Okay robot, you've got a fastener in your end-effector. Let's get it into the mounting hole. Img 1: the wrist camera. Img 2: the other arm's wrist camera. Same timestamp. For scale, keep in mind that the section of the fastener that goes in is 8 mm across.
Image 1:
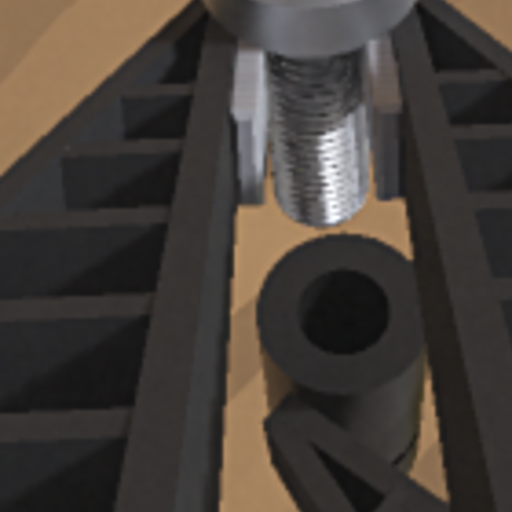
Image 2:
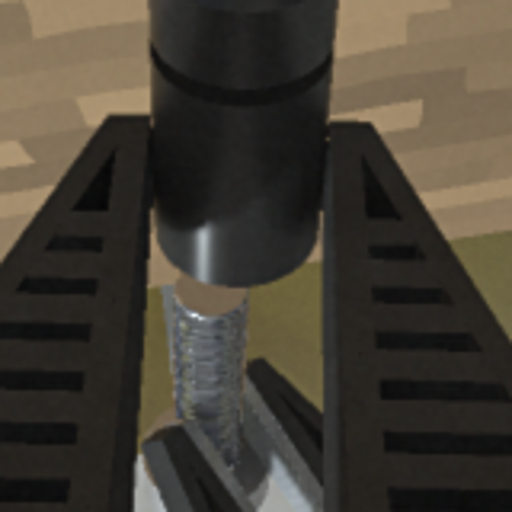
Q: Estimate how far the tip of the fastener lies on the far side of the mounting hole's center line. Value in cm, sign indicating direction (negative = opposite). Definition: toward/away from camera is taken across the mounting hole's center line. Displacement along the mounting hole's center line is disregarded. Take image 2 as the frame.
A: 0.4
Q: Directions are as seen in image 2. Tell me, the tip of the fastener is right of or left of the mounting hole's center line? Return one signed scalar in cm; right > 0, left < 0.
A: -0.2
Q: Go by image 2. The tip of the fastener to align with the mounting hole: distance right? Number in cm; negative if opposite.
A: 0.2
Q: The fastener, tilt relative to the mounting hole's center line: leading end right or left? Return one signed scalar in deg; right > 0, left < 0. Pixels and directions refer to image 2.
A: 1
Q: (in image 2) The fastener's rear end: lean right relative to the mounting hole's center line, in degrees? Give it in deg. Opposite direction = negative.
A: -1
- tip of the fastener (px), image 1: [320, 187]
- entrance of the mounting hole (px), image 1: [343, 311]
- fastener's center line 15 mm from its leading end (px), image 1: [316, 88]
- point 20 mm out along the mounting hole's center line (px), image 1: [341, 206]
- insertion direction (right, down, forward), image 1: [0.02, 0.49, 0.87]
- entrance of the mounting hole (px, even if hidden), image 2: [236, 224]
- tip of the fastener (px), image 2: [211, 287]
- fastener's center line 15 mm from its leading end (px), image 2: [209, 374]
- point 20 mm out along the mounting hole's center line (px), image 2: [233, 354]
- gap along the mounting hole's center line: 1.5 cm
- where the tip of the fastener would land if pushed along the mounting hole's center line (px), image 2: [213, 190]
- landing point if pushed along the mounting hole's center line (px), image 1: [323, 264]
